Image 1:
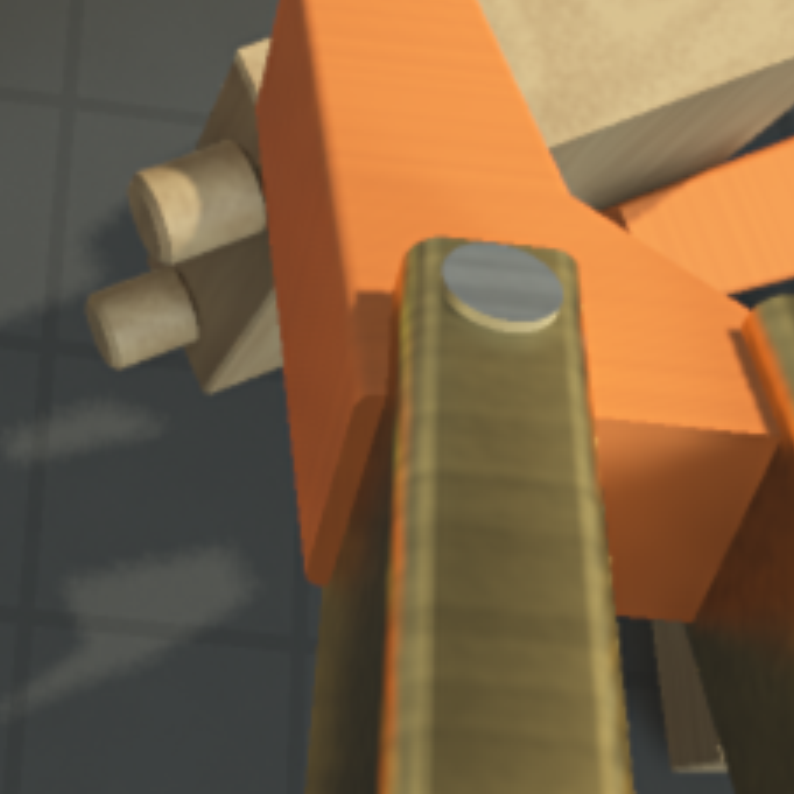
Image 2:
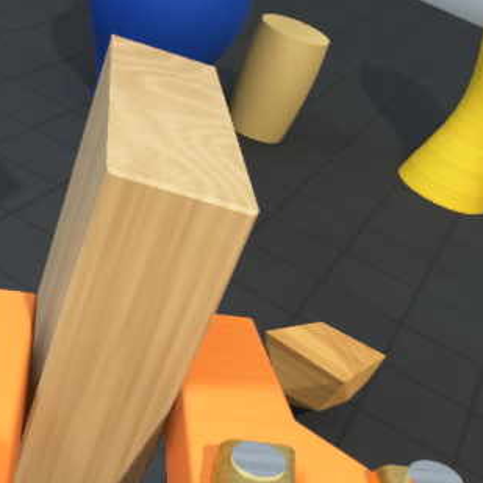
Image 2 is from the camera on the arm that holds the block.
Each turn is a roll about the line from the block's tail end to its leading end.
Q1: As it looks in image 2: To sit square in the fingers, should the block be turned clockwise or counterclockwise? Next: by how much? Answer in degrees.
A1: 10° counterclockwise
